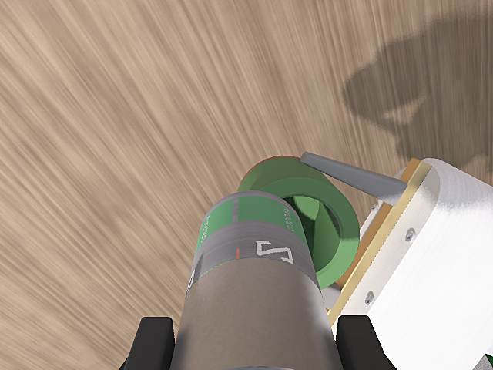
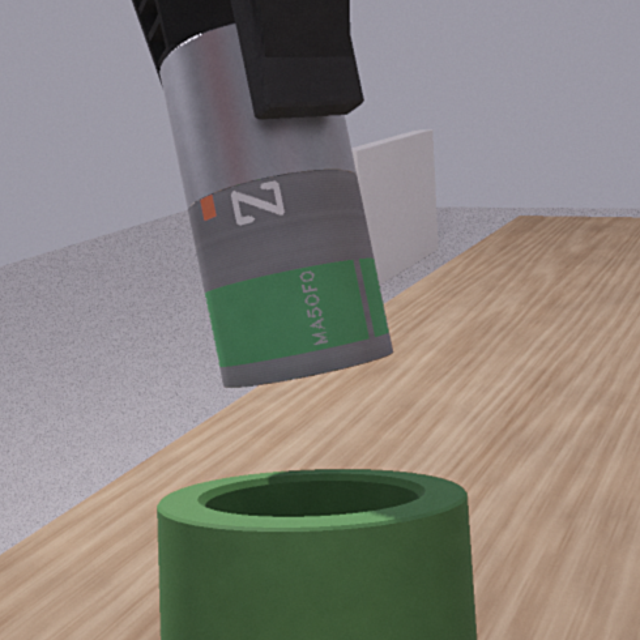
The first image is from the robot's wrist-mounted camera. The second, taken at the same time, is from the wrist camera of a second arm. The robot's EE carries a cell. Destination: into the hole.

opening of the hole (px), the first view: [296, 239]
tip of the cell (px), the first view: [251, 236]
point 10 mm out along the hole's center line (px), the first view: [300, 250]
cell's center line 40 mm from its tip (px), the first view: [254, 336]
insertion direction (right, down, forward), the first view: [0.00, -0.25, 0.97]
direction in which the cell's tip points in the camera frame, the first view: [0.00, -0.41, 0.91]
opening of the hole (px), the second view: [311, 491]
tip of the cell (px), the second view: [308, 370]
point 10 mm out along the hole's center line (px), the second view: [308, 428]
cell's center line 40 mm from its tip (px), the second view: [266, 166]
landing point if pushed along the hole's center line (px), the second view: [313, 472]
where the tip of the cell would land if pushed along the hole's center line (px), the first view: [250, 216]
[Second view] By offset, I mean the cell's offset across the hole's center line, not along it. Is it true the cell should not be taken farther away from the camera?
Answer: Yes
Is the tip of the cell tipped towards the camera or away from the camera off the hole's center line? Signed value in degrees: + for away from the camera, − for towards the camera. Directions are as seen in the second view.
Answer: 4.2
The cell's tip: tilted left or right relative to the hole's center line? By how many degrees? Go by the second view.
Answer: right, 8.8 degrees
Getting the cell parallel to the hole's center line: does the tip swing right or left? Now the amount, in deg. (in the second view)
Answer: left, 8.8 degrees
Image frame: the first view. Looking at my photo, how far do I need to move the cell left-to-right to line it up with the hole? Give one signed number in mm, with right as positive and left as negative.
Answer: +15.1 mm
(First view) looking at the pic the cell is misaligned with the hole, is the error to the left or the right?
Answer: to the left
